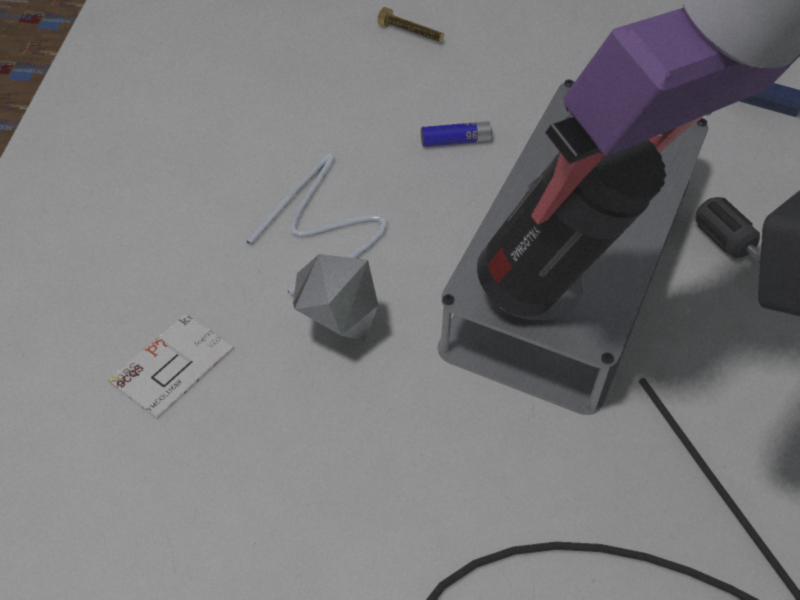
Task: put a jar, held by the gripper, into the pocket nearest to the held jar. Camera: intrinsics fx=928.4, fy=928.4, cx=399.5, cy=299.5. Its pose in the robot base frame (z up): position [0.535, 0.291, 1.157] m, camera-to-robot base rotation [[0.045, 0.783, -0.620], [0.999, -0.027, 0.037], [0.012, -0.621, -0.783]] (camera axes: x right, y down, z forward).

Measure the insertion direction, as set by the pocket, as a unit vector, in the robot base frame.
[0.00, 0.00, -1.00]
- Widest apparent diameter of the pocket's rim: 101 px
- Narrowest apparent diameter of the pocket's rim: 76 px
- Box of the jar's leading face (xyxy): [478, 245, 551, 315]
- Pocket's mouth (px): (533, 280)
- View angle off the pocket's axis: 40.5°
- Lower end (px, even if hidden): (515, 279)
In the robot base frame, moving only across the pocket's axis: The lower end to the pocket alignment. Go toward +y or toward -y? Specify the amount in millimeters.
+y, 13.1 mm
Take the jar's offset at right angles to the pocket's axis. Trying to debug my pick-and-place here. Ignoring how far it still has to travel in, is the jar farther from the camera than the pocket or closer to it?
Closer
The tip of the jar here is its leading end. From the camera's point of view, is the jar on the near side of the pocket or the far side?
The near side.
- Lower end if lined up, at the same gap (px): (536, 264)
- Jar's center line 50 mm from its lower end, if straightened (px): (526, 216)
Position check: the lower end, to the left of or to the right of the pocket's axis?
Left
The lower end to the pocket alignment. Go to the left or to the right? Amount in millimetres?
Right, 9.9 mm
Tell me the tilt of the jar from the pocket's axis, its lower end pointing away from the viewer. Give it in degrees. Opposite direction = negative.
2.3
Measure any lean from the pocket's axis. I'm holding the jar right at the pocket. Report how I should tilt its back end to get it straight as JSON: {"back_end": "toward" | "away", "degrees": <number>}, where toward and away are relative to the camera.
{"back_end": "away", "degrees": 2.3}
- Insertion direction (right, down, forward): [-0.01, 0.62, 0.78]
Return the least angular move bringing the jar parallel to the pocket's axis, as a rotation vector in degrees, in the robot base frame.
[19, -7, 0]
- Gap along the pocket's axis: 14.0 mm
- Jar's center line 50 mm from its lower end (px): (559, 229)
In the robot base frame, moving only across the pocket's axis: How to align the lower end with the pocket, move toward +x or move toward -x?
-x
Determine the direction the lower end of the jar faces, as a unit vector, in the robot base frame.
[-0.13, -0.33, -0.94]
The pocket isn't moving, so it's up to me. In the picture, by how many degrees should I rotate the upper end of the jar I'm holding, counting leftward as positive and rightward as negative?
20.3°
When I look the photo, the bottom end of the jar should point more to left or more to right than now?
right
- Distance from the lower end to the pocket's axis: 16.9 mm
